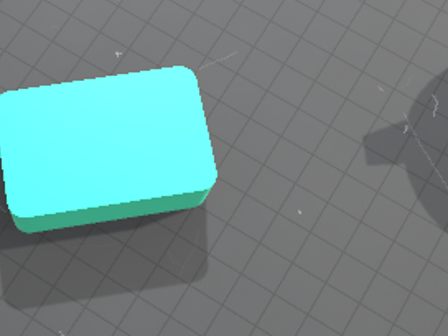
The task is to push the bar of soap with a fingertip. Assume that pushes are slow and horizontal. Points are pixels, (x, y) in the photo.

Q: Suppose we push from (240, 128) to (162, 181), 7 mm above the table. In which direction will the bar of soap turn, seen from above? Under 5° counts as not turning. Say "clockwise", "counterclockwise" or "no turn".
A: clockwise
